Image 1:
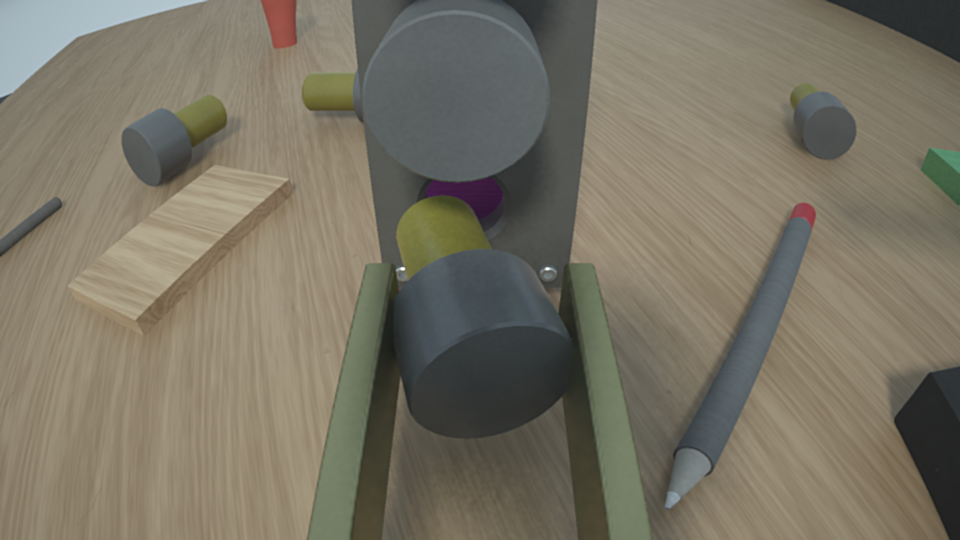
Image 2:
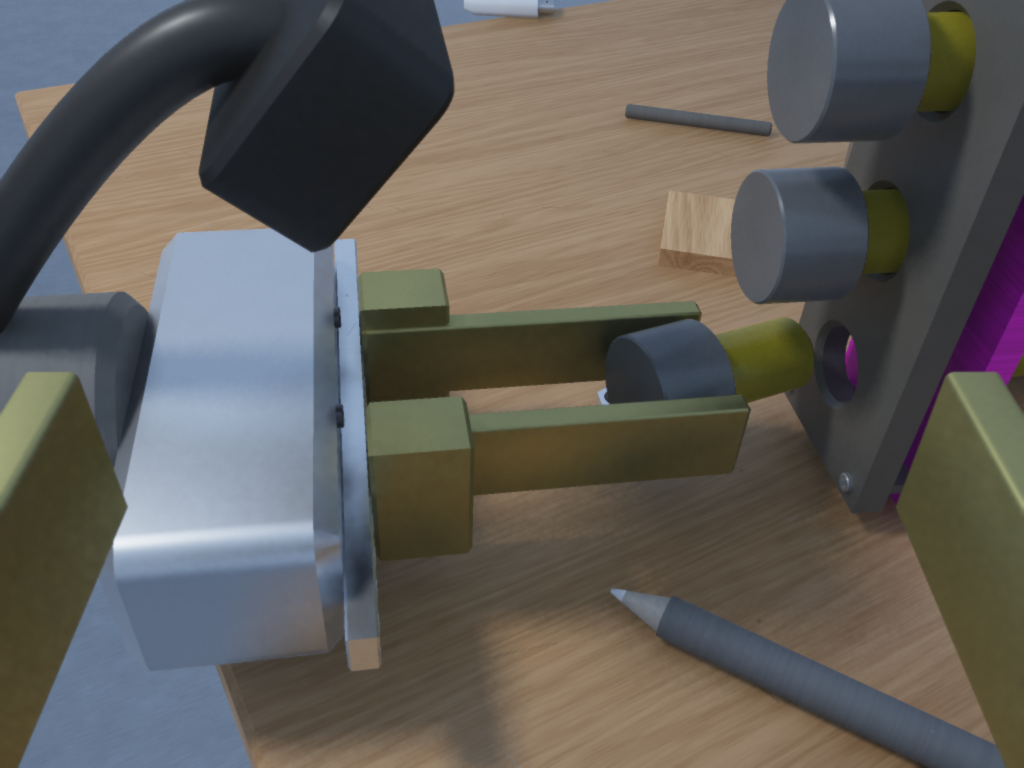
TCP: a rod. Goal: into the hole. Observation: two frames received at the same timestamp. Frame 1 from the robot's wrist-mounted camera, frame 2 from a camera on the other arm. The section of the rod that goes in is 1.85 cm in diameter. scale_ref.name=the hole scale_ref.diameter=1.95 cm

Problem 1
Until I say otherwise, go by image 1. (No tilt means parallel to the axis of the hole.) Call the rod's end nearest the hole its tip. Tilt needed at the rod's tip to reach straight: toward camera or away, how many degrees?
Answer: Toward, 2°

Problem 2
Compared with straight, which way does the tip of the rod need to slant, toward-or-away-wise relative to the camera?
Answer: Toward the camera

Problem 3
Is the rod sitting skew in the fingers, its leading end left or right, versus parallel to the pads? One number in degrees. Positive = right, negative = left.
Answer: -16

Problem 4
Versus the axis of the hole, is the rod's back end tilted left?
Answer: no

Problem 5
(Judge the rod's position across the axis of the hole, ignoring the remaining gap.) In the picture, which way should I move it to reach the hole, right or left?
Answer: right

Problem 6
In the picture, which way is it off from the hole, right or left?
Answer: left
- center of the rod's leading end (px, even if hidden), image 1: (435, 227)
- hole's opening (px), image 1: (464, 207)
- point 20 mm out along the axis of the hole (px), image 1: (461, 259)
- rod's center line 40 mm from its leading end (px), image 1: (484, 357)
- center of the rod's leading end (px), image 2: (794, 351)
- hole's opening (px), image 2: (834, 364)
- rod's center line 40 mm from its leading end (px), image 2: (659, 388)
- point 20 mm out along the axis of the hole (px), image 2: (759, 370)
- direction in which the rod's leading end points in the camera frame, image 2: [0.91, -0.24, 0.34]
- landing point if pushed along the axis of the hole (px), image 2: (825, 349)
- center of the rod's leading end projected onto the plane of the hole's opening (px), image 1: (438, 207)

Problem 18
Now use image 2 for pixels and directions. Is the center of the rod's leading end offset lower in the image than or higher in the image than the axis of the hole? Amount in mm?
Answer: higher, 4.1 mm
